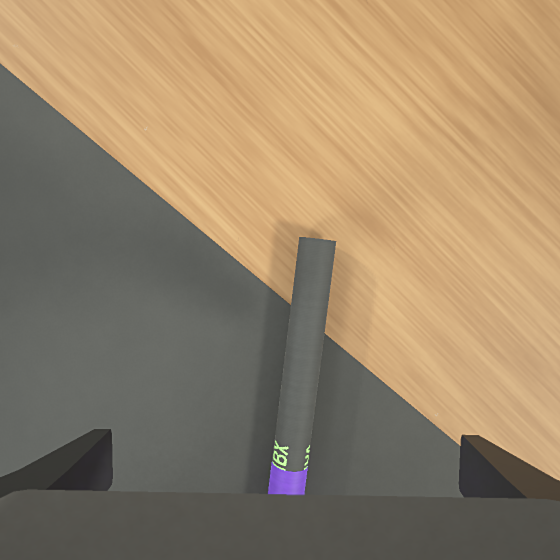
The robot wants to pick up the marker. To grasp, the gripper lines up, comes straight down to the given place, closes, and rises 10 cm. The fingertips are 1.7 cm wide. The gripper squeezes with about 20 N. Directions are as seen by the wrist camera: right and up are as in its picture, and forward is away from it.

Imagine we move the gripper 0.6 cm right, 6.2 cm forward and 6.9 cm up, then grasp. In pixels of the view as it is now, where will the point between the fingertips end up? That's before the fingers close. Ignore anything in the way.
(297, 239)

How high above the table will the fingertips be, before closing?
0.8 cm

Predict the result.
It's held firmly, and lifts cleanly.

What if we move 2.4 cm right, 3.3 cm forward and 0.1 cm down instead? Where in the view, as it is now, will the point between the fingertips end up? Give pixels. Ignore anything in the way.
(350, 423)

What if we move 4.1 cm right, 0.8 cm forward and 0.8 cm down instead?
(419, 475)
